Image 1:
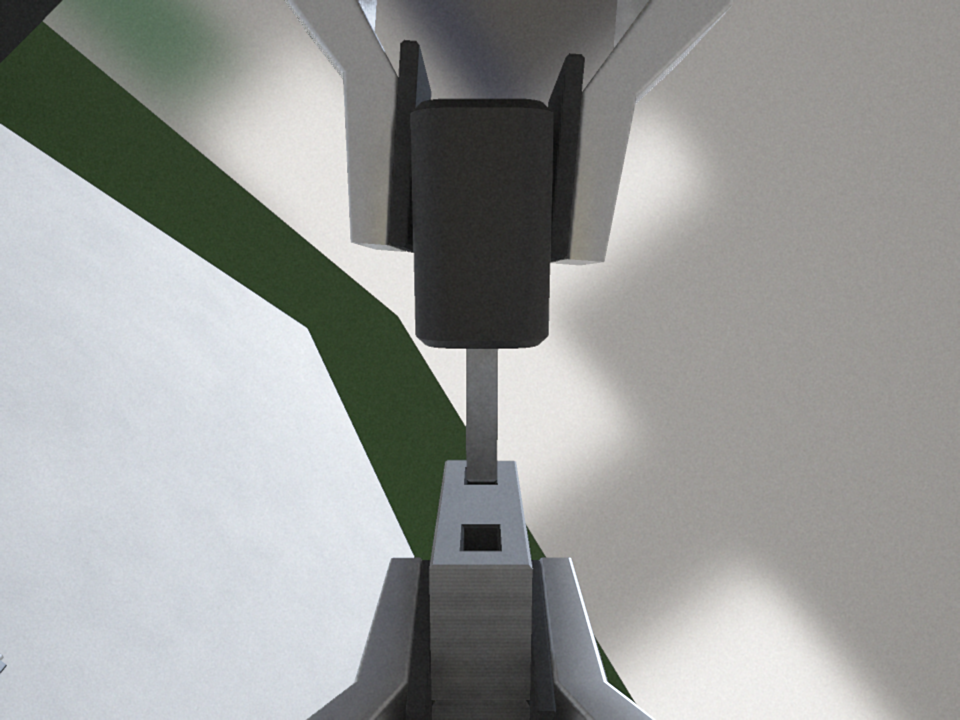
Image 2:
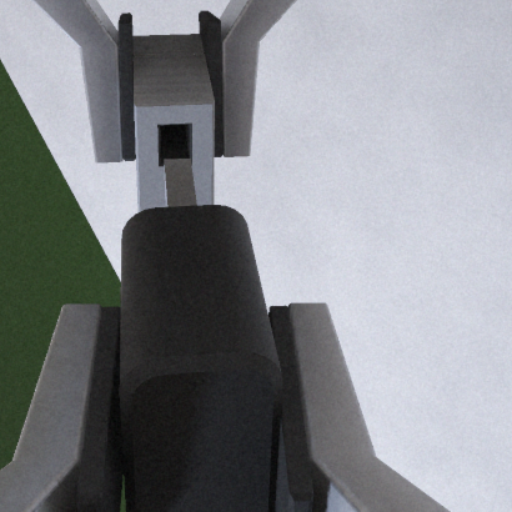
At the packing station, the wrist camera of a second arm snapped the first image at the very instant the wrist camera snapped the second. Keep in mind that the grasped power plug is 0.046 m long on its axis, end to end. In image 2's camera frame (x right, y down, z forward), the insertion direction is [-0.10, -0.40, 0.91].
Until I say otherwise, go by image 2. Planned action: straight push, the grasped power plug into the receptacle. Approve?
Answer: Yes. It's lined up and straight, so guide it straight in.

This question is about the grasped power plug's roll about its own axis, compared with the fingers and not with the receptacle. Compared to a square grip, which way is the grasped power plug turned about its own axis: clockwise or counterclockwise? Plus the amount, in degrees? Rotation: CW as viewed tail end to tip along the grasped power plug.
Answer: 0°
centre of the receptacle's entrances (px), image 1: (480, 503)
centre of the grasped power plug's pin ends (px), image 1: (481, 446)
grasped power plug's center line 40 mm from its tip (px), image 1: (481, 169)
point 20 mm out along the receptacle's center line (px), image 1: (480, 375)
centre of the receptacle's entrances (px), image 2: (176, 202)
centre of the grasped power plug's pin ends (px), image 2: (178, 234)
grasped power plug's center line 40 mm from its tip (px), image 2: (198, 447)
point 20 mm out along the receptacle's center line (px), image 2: (183, 279)
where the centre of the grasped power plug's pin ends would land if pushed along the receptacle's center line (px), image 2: (175, 202)
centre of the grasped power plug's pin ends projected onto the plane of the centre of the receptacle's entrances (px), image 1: (481, 503)
